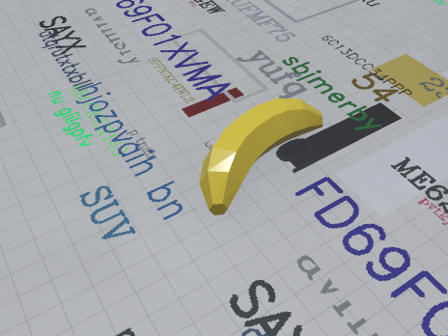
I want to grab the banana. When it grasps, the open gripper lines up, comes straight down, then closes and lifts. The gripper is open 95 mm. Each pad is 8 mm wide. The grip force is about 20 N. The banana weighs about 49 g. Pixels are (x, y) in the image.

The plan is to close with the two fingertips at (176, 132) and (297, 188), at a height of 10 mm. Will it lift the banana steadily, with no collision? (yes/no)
yes
